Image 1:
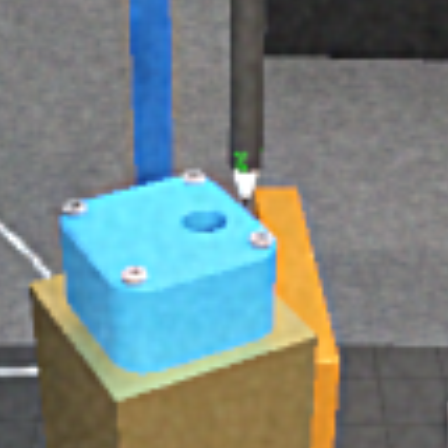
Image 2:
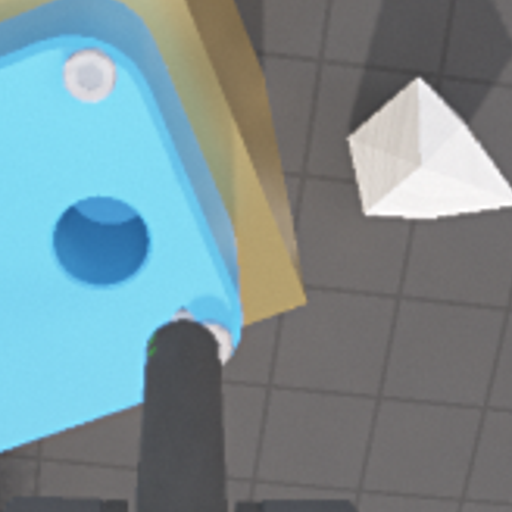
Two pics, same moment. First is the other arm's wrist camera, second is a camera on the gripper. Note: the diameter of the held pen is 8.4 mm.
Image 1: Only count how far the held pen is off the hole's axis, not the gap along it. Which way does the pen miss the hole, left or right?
right
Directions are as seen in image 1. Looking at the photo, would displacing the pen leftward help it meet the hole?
Yes
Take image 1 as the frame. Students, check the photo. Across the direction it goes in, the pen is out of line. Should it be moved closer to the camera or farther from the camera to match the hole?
Farther
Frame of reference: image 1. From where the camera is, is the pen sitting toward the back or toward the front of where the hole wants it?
front
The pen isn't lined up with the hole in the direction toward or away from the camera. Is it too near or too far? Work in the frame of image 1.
Too near
